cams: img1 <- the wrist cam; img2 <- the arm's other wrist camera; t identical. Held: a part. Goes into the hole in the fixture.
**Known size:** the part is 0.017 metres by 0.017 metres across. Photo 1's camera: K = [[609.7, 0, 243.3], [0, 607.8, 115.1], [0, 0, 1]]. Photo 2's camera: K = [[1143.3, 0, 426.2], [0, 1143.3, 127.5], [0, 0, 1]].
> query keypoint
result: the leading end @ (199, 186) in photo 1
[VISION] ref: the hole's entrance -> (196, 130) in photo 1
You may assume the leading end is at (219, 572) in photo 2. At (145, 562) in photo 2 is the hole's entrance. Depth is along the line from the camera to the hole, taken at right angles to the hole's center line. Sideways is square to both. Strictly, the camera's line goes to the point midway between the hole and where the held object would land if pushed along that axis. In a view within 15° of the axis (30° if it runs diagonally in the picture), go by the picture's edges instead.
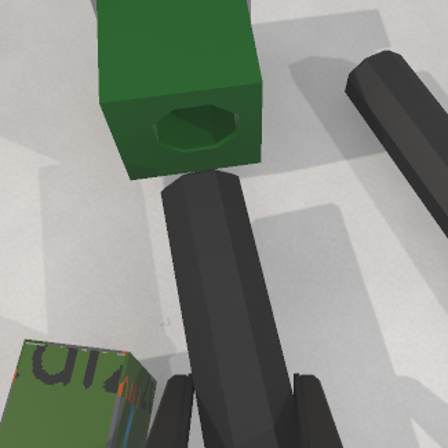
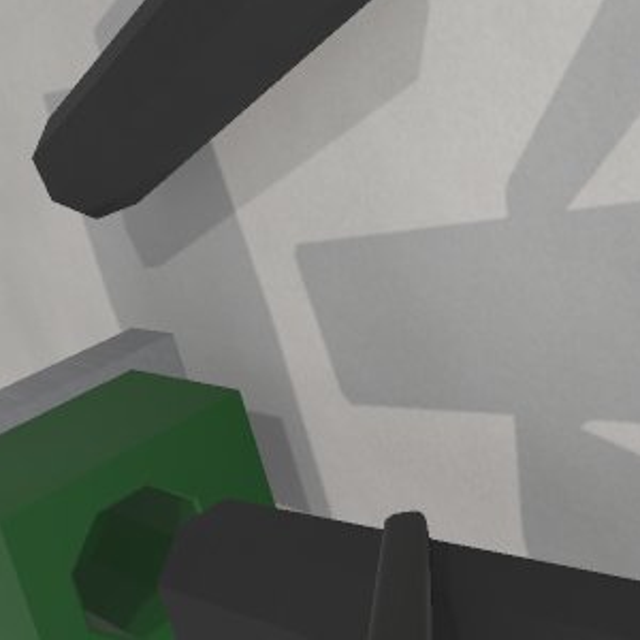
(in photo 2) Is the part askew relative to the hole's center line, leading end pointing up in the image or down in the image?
Down

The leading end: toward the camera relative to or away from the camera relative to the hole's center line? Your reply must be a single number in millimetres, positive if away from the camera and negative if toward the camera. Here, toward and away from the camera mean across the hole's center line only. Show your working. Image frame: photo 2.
Photo 2: leading end at (219, 572), hole at (145, 562)
Photo 1: leading end at (199, 186), hole at (196, 130)
Let g be the gap along the axis, d the offset away from photo 2's camera, and s the offset downward in photo 2
s ≈ -2.5 mm
In photo 2 it looks 9.0 mm out along the axis: 0.52 g + 0.85 d + 0.01 s = 9.0
In photo 1 it looks 12.4 mm out along the axis: 0.86 g + 0.34 d - 0.38 s = 12.4
Solving: g = 12.0 mm, d = 3.3 mm
Answer: 3.3

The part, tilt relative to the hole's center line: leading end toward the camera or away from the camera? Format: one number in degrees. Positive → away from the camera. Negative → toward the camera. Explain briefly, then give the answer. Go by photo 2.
If it were straight, the part would be seen about 35° from end-on
It's seen about 31° from end-on
Its rear end leans 35 - 31 = 4° toward the camera, so its leading end points away from the camera
Answer: 4
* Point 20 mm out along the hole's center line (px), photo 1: (206, 212)
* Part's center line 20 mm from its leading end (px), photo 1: (218, 273)
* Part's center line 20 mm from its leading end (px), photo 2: (307, 599)
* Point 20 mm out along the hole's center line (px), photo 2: (225, 599)
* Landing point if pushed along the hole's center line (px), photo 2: (172, 552)
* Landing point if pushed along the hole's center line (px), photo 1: (194, 139)
